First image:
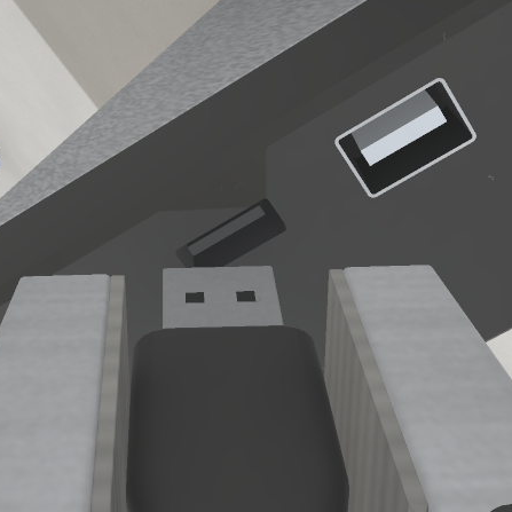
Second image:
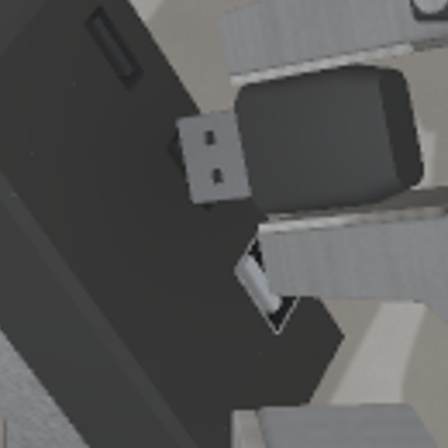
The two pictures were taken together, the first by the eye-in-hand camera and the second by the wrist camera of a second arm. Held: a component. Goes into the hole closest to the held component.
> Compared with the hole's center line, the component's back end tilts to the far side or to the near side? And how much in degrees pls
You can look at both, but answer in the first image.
3 degrees to the far side
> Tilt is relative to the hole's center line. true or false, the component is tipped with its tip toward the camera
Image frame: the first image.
true
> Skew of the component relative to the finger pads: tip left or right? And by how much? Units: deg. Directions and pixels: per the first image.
0 degrees
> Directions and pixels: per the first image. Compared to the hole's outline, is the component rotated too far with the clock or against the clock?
with
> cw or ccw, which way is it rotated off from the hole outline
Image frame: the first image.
cw
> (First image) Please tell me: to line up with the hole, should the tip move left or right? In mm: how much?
2.1 mm right
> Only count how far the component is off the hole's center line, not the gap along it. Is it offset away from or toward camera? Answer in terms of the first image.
Away
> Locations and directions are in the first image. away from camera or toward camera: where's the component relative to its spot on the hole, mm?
away from camera, 3.2 mm
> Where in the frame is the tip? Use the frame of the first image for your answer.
(217, 283)
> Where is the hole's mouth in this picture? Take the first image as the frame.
(230, 240)
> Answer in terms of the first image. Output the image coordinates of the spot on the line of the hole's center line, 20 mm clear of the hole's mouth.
(247, 350)
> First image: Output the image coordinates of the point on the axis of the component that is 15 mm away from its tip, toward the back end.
(226, 375)
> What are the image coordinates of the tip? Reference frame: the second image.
(194, 159)
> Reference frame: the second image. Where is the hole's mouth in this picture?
(194, 170)
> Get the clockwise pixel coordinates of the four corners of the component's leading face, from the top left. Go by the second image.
(175, 119), (196, 115), (212, 198), (191, 204)
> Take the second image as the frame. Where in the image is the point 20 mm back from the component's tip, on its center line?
(305, 142)
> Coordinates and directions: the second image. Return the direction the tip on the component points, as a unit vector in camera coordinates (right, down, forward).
[-0.65, 0.14, 0.75]
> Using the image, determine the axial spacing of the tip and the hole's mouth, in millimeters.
3.3
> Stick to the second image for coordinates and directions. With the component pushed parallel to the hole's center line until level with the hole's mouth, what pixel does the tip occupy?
(176, 161)
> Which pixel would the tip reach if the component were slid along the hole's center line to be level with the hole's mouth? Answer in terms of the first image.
(215, 267)
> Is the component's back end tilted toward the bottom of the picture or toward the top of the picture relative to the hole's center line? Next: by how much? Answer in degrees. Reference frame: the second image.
0 degrees
